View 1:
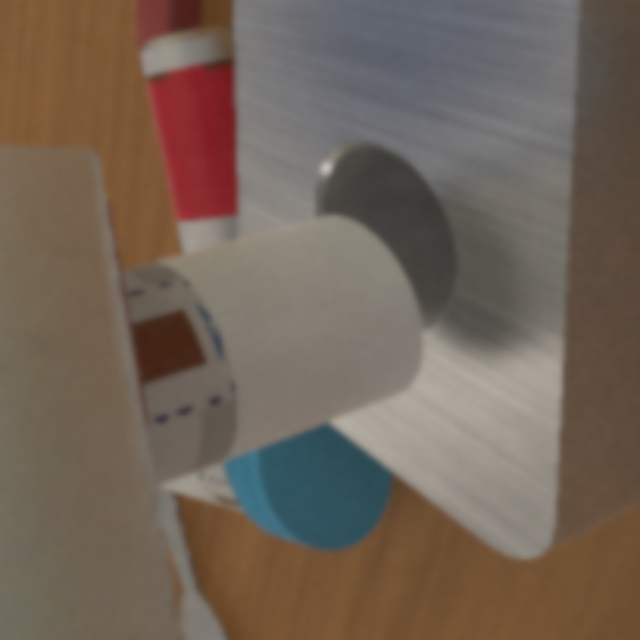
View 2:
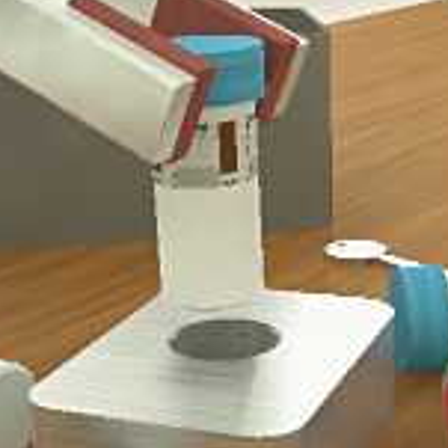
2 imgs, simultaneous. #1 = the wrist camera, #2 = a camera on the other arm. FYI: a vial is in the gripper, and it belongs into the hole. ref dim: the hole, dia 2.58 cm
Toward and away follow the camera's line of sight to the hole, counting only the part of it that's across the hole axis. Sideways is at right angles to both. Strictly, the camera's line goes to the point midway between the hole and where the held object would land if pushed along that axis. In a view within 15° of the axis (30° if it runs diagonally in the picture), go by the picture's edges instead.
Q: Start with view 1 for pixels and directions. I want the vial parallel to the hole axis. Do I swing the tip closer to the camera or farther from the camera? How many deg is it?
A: 1° closer
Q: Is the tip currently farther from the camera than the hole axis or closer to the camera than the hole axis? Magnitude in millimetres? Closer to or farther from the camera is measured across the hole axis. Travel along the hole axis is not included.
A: 0.9 mm closer
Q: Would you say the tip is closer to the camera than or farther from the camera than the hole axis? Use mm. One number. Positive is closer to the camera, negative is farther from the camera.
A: +0.9
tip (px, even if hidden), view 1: [358, 303]
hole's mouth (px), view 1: [379, 234]
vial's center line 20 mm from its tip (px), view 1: [240, 341]
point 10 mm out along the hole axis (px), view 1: [325, 251]
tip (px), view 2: [213, 294]
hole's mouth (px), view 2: [224, 338]
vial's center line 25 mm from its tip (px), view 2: [207, 194]
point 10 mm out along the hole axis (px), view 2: [222, 299]
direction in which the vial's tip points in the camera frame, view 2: [0.05, 0.95, 0.31]
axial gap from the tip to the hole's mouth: 8.7 mm
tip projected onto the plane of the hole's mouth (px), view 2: [214, 328]
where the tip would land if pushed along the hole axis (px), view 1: [406, 287]
